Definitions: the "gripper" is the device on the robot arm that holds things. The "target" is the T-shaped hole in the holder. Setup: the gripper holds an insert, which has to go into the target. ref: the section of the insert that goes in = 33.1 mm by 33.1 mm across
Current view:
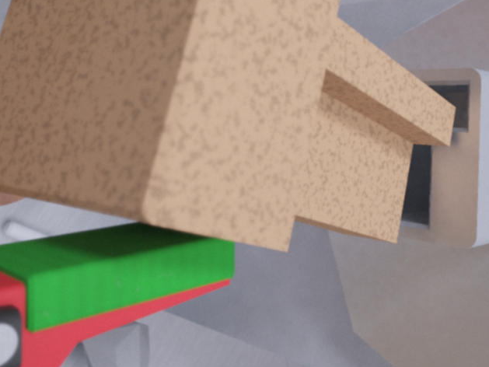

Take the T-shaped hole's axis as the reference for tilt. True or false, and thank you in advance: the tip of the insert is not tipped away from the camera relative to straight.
False
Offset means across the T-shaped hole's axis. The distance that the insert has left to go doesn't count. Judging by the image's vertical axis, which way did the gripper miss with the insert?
Down
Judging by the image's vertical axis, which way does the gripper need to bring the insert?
Up
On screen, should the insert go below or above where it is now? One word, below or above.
above
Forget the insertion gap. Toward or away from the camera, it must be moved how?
Toward the camera
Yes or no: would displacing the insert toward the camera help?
Yes
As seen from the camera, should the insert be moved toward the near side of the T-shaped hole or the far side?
near
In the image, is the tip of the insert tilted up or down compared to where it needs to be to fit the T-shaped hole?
down
